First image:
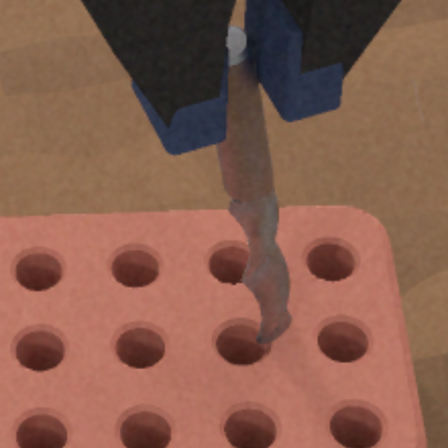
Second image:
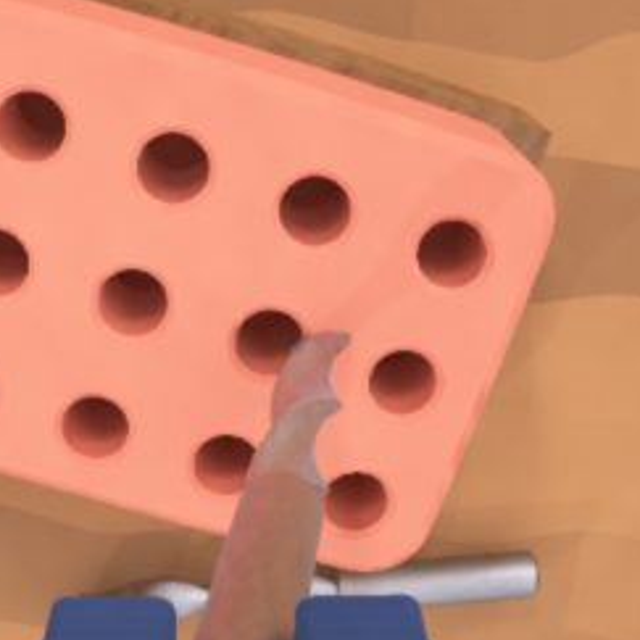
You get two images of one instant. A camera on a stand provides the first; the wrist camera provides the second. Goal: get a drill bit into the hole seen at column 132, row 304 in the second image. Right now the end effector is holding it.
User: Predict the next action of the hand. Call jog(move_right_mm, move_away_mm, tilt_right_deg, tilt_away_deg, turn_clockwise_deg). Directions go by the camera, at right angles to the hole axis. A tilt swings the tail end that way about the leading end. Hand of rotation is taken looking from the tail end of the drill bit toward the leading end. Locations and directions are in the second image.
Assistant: jog(-25.0, -5.5, 9, 0, 0)
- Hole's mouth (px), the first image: [140, 345]
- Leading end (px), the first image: [274, 329]
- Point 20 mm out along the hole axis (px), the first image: [139, 280]
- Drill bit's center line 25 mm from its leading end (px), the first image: [261, 253]
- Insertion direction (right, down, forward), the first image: [0.08, 0.69, 0.72]
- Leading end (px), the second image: [320, 346]
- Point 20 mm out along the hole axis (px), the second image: [120, 360]
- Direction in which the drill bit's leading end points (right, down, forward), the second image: [0.23, -0.37, 0.90]
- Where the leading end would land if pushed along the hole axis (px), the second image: [320, 344]
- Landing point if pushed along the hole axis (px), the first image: [274, 331]
